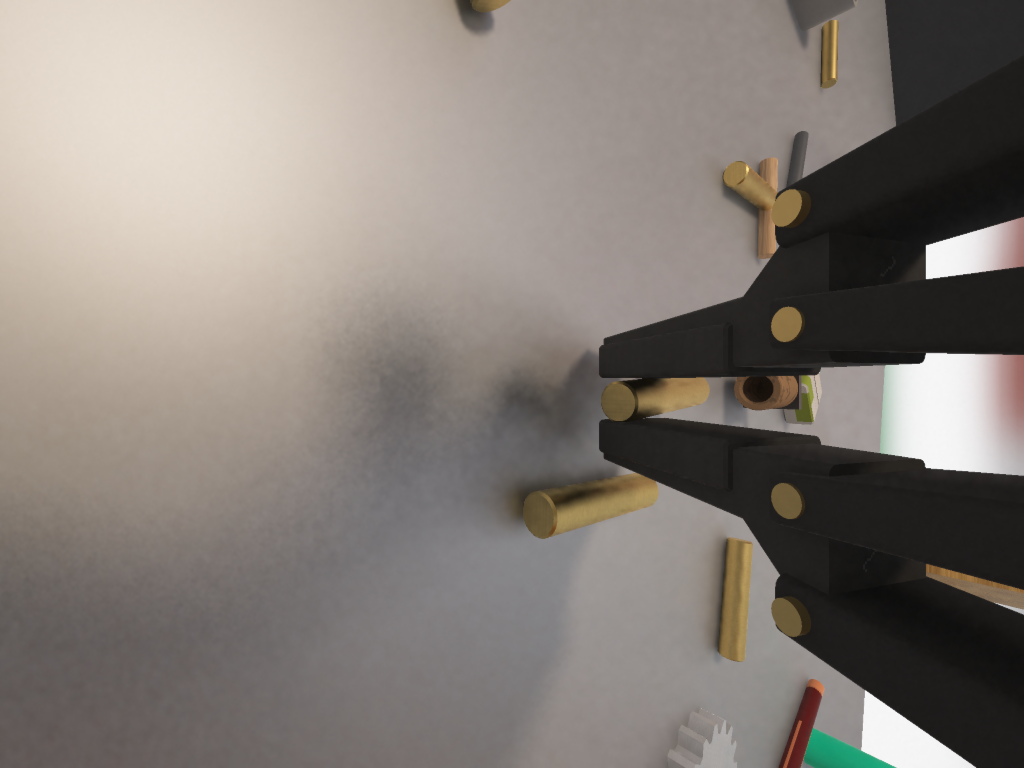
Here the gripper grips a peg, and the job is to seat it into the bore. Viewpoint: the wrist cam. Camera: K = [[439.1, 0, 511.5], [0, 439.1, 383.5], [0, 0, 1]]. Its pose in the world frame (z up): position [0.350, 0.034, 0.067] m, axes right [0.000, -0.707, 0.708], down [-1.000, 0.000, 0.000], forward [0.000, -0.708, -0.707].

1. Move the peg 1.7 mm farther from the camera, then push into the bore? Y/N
No. That move goes the wrong way. Tilt the peg's back end 3 degrees up in the image, pivoting on its tip. Move the peg 1.7 mm closer to the camera. Then guide it straight in.

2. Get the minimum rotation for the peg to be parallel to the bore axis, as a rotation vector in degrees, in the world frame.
[-1, 0, -3]

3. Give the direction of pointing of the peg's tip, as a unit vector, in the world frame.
[0.06, -1.00, -0.02]

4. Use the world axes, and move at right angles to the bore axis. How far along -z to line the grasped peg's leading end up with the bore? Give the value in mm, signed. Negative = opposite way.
-1.7

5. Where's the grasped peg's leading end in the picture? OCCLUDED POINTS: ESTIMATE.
[693, 389]

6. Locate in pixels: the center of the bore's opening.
[756, 388]

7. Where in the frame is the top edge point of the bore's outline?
[756, 374]

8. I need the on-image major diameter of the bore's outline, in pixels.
31

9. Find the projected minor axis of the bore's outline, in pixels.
28

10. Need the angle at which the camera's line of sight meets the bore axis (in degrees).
16

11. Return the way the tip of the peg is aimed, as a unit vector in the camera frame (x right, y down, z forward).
[0.69, -0.06, 0.72]

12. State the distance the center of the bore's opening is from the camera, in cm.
20.0 cm

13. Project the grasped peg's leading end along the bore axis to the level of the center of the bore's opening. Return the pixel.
[752, 388]
